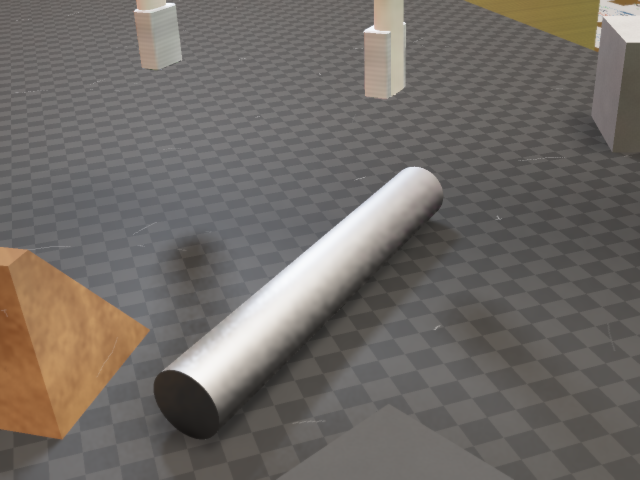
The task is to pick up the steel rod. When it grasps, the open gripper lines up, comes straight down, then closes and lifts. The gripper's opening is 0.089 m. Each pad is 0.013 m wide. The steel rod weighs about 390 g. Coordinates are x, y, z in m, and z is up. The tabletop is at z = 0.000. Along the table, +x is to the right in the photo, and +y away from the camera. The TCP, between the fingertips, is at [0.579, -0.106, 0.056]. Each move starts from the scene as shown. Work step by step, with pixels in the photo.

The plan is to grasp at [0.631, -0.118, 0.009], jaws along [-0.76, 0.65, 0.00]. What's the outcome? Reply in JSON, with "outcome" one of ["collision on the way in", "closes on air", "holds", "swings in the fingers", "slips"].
Open fingertips: [319, 173] and [510, 229]
Their height above the table: 0.009 m
Way in: clear.
The fingers overlap it by 0.012 m from their tips.
Width at the pads: 0.023 m
Once gripped, the pads press on it about 5° from head-on.
Weight: about 390 g
Center of mass: [325, 276], 0.067 m horizontally from the middle of where it's gripped
That's more twist than the pads can resist.
Answer: {"outcome": "swings in the fingers"}

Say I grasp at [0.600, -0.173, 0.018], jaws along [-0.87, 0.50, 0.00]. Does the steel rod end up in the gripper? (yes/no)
Open fingertips: [216, 223] and [458, 279]
Their height above the table: 0.018 m
Way in: clear.
The fingers overlap it by 0.003 m from their tips.
They meet a corner or a slope.
That's too steep for friction to hold.
Answer: no

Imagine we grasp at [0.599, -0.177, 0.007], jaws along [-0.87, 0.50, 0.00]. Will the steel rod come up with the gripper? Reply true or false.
Open fingertips: [215, 258] and [456, 320]
Their height above the table: 0.007 m
Way in: clear.
The fingers overlap it by 0.014 m from their tips.
Width at the pads: 0.020 m
Once gripped, the pads press on it head-on.
Weight: about 390 g
Center of mass: [325, 276], 0.001 m horizontally from the middle of where it's gripped
The pads can hold that.
Answer: true

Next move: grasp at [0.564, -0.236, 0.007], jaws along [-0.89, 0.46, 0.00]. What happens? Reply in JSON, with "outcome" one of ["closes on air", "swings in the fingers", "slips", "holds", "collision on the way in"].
Open fingertips: [64, 365] and [347, 456]
Their height above the table: 0.007 m
Way in: a finger hits the wooden pyramid at [11, 280].
Answer: {"outcome": "collision on the way in"}

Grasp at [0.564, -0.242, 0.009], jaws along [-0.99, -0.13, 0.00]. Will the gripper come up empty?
Open fingertips: [9, 437] and [363, 396]
Their height above the table: 0.009 m
Way in: clear.
The fingers overlap it by 0.012 m from their tips.
They meet a corner or a slope.
That's too steep for friction to hold.
Answer: Yes

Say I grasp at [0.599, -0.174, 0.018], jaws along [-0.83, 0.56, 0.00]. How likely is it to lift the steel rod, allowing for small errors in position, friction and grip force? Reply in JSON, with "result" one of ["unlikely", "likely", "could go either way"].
Open fingertips: [219, 221] and [451, 287]
Their height above the table: 0.018 m
Way in: clear.
The fingers overlap it by 0.003 m from their tips.
They meet a corner or a slope.
That's too steep for friction to hold.
Answer: {"result": "unlikely"}
